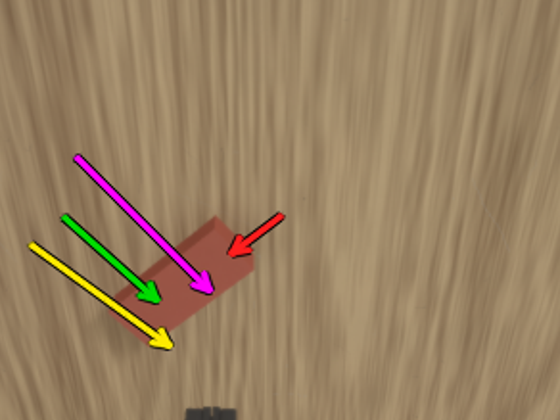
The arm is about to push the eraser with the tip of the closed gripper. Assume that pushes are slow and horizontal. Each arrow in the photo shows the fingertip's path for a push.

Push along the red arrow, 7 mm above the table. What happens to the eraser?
It slides along with almost no turn.
